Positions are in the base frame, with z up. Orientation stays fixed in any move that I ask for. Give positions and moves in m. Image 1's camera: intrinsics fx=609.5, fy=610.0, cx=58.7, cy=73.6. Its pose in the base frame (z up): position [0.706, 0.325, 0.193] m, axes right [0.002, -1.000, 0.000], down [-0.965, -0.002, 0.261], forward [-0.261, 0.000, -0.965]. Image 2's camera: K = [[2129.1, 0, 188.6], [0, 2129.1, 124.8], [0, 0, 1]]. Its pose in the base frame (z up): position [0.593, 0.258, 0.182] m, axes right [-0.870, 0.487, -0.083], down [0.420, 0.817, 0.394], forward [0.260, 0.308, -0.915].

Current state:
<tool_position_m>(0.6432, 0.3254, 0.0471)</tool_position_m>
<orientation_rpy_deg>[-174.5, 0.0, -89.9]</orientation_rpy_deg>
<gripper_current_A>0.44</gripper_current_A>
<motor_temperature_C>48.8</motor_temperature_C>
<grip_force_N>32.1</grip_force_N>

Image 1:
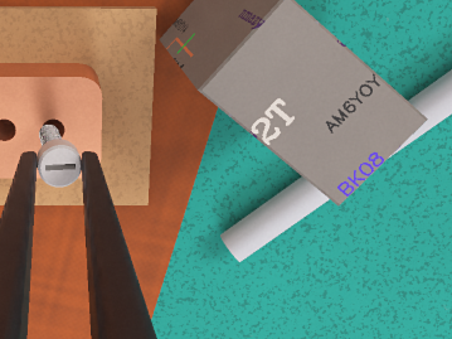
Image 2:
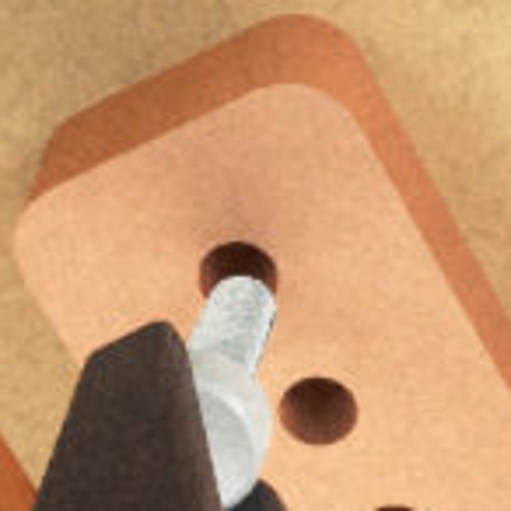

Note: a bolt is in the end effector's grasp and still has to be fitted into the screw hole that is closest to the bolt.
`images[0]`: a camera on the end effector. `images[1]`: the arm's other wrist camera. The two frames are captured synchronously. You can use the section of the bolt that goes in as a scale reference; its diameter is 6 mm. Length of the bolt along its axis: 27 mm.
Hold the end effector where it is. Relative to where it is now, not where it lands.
(0.0000, 0.0000, 0.0000)
